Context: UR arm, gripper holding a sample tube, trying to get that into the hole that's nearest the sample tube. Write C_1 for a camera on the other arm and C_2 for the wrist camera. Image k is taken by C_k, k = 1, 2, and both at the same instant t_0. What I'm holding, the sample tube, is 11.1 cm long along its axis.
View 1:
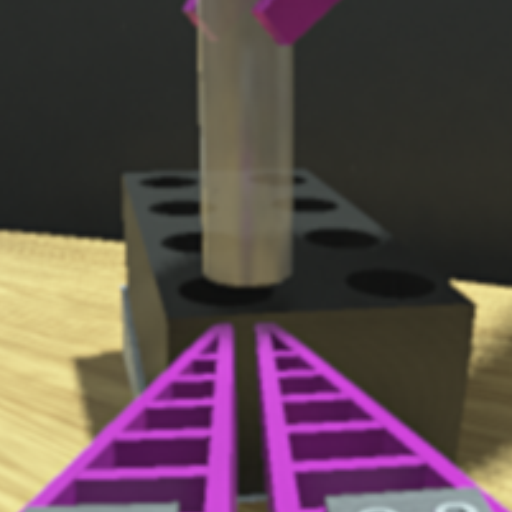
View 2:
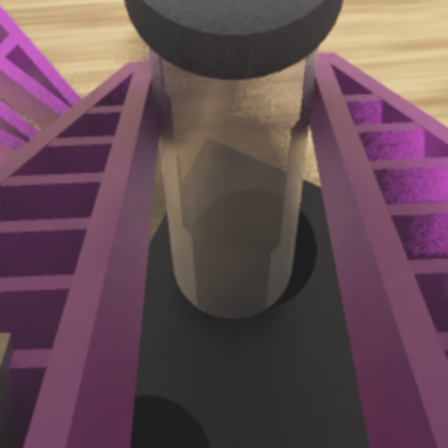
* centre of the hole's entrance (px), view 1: (225, 290)
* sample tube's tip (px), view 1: (247, 274)
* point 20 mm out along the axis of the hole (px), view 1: (226, 215)
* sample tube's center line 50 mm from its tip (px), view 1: (245, 81)
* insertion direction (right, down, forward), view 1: [-0.01, 0.92, 0.39]
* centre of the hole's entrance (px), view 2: (252, 248)
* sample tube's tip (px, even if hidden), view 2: (232, 263)
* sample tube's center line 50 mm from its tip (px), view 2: (233, 153)
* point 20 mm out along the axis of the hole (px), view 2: (251, 212)
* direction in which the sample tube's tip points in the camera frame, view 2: [0.02, 0.46, 0.89]
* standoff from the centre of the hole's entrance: 0.44 cm
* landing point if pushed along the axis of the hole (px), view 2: (233, 270)
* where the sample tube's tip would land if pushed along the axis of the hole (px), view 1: (247, 290)
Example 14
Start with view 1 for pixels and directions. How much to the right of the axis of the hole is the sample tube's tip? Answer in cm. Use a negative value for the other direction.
0.58
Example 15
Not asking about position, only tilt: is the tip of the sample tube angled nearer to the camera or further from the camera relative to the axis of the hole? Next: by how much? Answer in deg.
0 deg
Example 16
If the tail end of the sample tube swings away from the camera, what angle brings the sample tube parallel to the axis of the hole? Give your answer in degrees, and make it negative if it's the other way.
0
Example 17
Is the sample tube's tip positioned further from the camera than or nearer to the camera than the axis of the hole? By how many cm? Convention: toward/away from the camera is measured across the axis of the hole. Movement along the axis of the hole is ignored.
nearer, 0.04 cm
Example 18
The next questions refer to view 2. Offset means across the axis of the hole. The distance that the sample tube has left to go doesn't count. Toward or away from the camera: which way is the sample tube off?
Toward the camera
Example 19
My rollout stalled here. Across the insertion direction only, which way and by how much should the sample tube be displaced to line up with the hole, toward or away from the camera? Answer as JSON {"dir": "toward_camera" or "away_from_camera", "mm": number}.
{"dir": "away_from_camera", "mm": 4.3}
